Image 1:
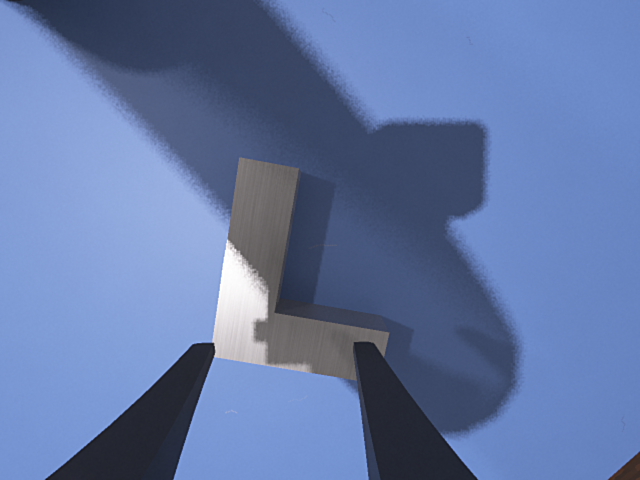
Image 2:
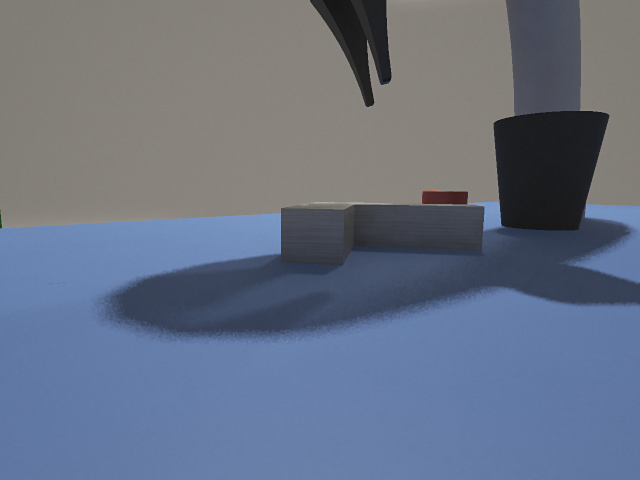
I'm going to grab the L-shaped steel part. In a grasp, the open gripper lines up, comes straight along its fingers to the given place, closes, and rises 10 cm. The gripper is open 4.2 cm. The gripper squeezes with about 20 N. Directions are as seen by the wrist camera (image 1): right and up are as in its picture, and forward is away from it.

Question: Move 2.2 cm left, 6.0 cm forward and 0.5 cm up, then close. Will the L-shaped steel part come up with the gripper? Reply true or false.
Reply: true
